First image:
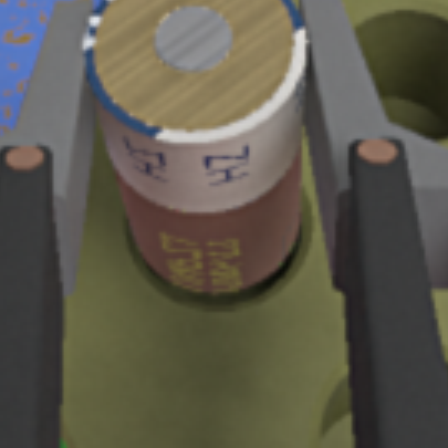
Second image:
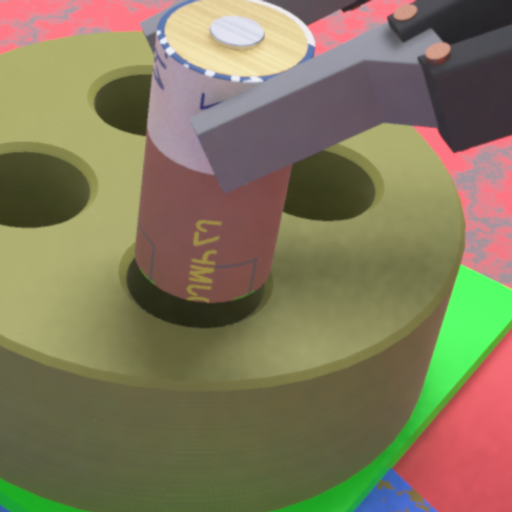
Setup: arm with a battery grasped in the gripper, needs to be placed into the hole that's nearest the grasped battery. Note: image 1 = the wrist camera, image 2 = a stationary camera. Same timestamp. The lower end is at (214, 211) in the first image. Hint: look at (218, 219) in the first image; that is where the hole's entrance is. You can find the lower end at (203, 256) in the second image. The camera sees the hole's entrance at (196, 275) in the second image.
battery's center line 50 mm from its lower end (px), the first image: (198, 80)
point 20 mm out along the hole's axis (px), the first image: (216, 176)
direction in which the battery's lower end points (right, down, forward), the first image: [0.09, 0.56, 0.82]
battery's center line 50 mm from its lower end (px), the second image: (229, 80)
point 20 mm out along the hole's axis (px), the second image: (204, 210)
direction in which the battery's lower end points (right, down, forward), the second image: [-0.08, 0.73, 0.68]
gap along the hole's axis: 6.4 mm
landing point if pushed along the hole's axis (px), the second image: (200, 276)
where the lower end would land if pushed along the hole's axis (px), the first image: (215, 224)
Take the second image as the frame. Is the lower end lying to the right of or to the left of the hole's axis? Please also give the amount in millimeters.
right, 1.1 mm
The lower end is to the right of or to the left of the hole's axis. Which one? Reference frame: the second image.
right
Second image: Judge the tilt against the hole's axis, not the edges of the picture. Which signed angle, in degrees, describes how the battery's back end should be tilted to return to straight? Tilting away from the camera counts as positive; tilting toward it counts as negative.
+2°
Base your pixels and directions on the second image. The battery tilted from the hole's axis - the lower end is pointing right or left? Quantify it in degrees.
left, 1 degree
